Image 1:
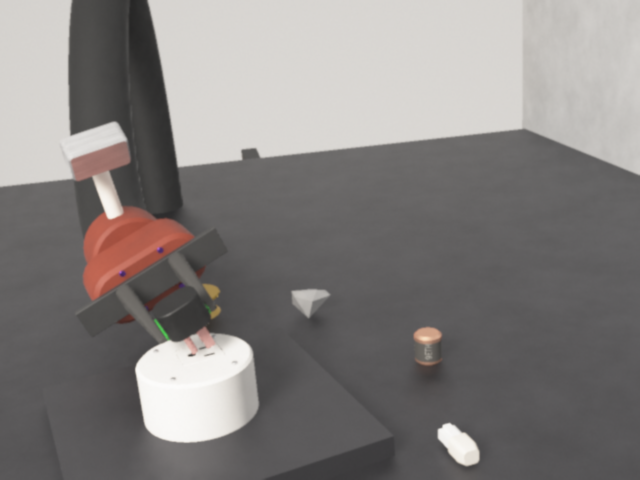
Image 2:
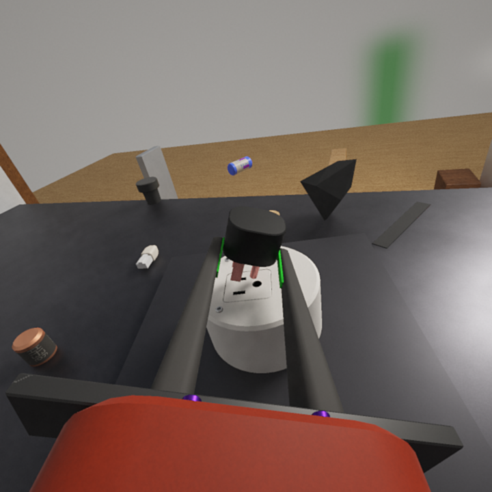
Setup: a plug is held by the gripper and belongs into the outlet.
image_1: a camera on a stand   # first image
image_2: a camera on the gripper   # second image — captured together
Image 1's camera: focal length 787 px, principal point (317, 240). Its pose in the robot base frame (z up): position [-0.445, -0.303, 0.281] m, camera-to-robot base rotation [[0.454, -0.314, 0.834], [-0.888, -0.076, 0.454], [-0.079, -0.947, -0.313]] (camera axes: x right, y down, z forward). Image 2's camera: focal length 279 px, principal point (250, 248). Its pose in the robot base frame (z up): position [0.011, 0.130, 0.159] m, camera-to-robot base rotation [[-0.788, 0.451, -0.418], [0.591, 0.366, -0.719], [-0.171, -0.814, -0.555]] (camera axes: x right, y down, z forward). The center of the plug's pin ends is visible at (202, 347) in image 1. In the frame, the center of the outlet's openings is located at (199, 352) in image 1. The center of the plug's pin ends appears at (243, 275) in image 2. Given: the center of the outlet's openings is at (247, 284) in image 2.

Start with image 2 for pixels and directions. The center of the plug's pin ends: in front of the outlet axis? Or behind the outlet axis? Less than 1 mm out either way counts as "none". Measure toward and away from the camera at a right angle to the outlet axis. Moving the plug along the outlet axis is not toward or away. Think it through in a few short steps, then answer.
Image 2: tip at (243, 275), outlet at (247, 284)
Image 1: tip at (202, 347), outlet at (199, 352)
Let g be the gap along the axis, d the offset away from image 2's camera, and s the offset to the right in image 2
s ≈ -1.0 mm
In image 2 it looks 6.3 mm out along the axis: 0.76 g + 0.65 d = 6.3
In image 1 it looks 3.5 mm out along the axis: 0.9 g - 0.39 d - 0.17 s = 3.5
Solving: g = 5.2 mm, d = 3.6 mm
Final answer: behind
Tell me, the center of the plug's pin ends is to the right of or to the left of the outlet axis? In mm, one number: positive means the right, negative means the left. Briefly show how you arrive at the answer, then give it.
Tip at (243, 275), outlet at (247, 284)
Gap along the axis ≈ 5.2 mm
Pushed straight in, it lands at (245, 281)
Its miss has a component of 1.5 px to the left
Scale that way ≈ 1.58 px/mm
Offset = 1.5 / 1.58 = 0.9 mm
Final answer: -0.9
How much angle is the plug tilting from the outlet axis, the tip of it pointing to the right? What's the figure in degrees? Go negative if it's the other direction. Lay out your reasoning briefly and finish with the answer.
Tip at (243, 275)
30 mm back along its center line: (253, 235)
If it were straight, that would be at (234, 235)
The difference has a component of 18.7 px to the right
At about 1.75 px/mm, that's 18.7 / 1.75 = 10.7 mm
Its rear end leans asin(10.7 / 30) = 21° that way, so its tip points to the left
Final answer: -21
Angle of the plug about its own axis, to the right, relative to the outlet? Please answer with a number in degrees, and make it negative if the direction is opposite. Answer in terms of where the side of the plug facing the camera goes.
1
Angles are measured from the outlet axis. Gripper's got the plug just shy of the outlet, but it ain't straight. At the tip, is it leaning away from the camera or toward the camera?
Away
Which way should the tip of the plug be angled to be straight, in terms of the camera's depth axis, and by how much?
Toward the camera, 4°
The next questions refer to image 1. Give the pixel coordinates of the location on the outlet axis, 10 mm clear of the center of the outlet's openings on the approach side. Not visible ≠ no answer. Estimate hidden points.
(198, 339)
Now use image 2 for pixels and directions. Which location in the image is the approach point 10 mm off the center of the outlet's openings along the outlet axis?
(244, 272)
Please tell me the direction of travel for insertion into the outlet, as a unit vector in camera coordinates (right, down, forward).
[0.17, 0.81, 0.56]
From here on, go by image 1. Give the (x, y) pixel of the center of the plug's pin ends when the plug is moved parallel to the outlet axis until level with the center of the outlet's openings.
(203, 354)
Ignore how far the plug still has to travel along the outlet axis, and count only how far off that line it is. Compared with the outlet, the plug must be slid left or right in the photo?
Left
